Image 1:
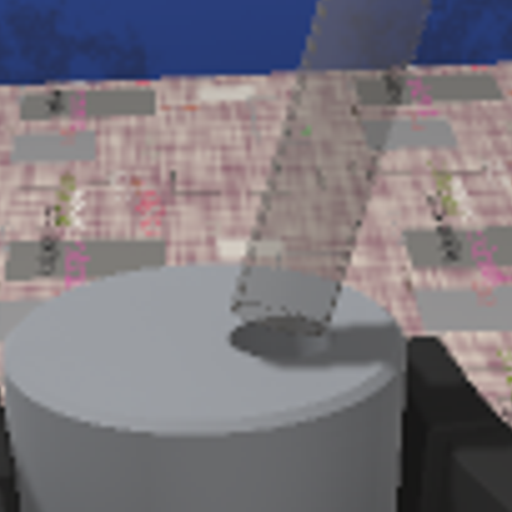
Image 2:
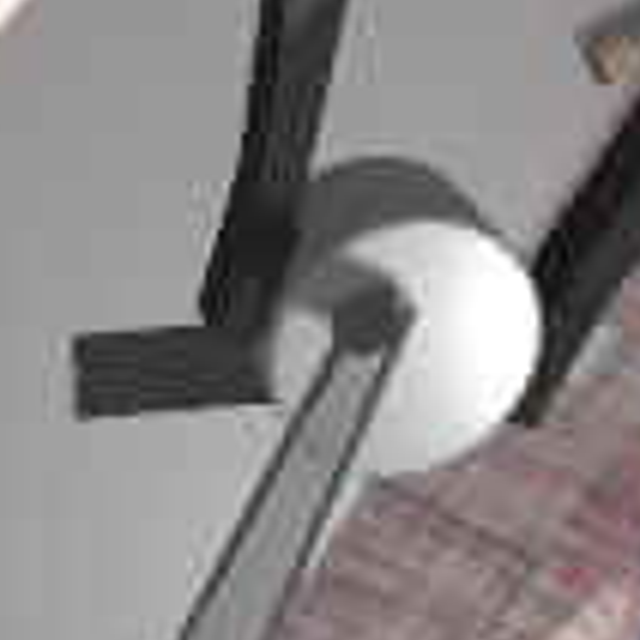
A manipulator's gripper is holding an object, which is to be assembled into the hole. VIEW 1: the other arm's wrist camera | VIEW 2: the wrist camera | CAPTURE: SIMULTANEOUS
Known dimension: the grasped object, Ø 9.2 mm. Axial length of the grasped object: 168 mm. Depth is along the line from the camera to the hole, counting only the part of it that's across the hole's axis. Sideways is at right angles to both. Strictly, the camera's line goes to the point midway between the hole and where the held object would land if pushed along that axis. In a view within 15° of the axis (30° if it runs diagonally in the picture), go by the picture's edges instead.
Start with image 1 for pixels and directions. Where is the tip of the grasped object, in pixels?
[278, 319]
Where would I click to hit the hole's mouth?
[281, 337]
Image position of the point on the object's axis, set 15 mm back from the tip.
[325, 162]
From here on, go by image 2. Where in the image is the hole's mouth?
[365, 322]
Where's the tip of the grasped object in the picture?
[382, 314]
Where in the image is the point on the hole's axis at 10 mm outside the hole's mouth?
[378, 343]
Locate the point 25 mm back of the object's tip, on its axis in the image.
[354, 372]
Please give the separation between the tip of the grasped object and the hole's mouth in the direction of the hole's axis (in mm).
3.0
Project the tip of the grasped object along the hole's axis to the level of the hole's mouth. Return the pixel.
[378, 308]
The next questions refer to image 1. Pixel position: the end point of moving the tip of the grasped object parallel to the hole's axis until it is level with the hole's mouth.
[277, 348]
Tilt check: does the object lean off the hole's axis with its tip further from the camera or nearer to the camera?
nearer
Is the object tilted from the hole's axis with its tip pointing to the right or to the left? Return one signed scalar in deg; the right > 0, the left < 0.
-15
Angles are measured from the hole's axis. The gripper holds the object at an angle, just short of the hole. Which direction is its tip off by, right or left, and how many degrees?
Left, 15 degrees
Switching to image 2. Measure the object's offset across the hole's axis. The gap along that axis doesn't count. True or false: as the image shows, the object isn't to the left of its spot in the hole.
True
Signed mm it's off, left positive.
-2.4 mm
